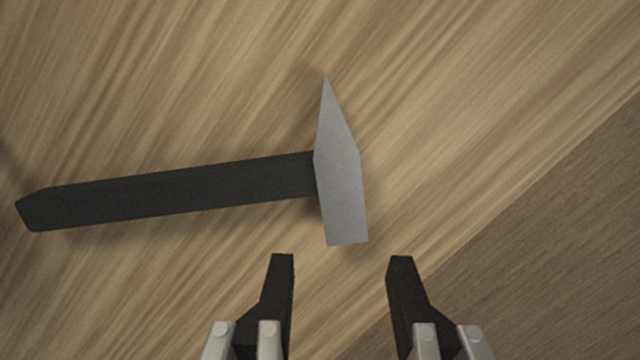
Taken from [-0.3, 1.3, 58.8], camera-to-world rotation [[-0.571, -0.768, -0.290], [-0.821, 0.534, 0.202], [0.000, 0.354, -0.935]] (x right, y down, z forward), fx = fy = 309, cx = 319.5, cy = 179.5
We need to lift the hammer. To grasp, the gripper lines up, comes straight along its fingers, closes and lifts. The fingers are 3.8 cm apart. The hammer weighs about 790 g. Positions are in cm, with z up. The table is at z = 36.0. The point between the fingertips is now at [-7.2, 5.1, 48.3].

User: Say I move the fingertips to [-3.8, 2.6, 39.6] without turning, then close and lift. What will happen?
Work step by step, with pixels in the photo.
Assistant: Open fingertips: [304, 123] and [365, 124]
Their height above the table: 3.6 cm
Way in: clear.
Between the pads: nothing. They close 0.2 cm short of it.
Answer: The fingers miss it, and close on air.
